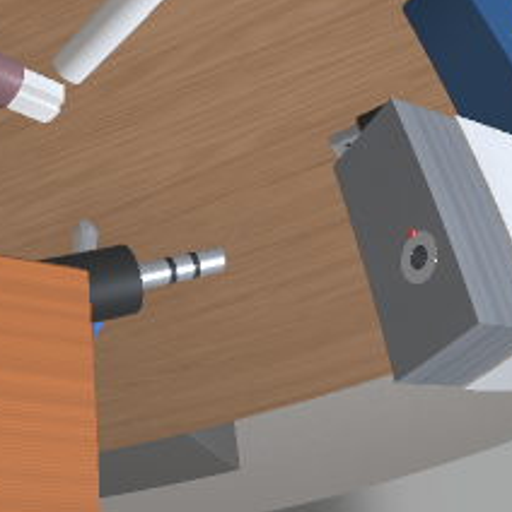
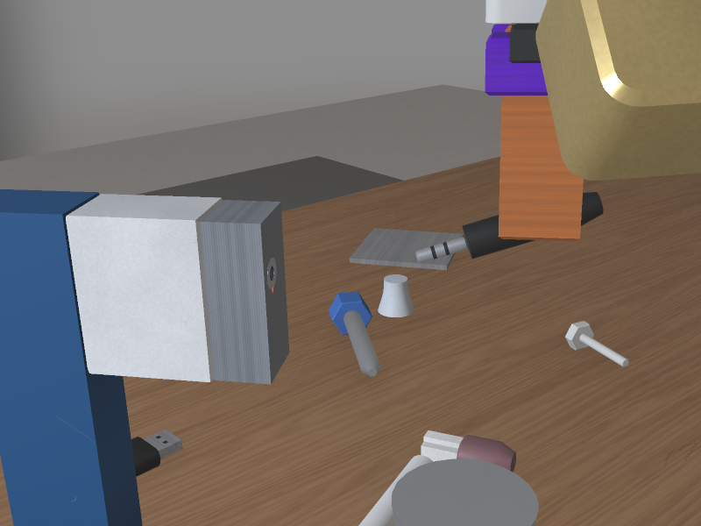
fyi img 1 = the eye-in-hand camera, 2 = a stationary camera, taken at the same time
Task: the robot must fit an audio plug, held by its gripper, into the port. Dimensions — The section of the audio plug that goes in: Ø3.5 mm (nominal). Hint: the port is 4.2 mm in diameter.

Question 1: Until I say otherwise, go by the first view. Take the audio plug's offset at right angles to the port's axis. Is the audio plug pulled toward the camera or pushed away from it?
pulled
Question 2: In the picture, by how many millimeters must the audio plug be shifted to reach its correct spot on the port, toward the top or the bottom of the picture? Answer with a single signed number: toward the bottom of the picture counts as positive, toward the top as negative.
-5.3 mm
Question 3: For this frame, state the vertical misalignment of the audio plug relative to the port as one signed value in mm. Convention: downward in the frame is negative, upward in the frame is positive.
-5.3 mm
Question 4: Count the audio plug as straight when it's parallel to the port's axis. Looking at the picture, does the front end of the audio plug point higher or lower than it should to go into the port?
higher
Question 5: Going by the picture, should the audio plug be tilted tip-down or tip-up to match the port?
tip-down
